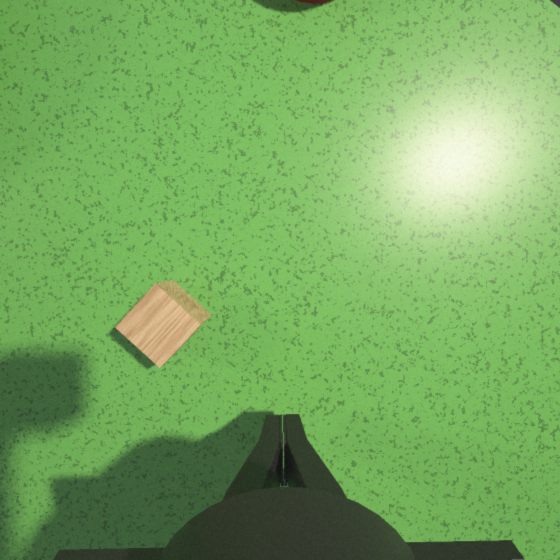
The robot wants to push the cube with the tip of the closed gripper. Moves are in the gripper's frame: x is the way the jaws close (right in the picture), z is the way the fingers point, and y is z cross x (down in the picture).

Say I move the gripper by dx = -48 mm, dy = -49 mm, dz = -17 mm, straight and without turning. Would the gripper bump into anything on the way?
No.

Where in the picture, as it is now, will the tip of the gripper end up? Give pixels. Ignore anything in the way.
[138, 336]

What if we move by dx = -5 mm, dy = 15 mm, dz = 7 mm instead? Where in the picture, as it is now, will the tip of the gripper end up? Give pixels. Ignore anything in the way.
[272, 455]

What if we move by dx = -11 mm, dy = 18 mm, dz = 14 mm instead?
[260, 451]

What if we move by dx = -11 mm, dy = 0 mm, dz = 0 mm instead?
[254, 435]

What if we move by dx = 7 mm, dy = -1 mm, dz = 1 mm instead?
[299, 430]

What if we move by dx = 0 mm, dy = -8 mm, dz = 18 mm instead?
[282, 395]

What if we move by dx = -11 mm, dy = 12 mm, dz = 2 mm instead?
[256, 457]
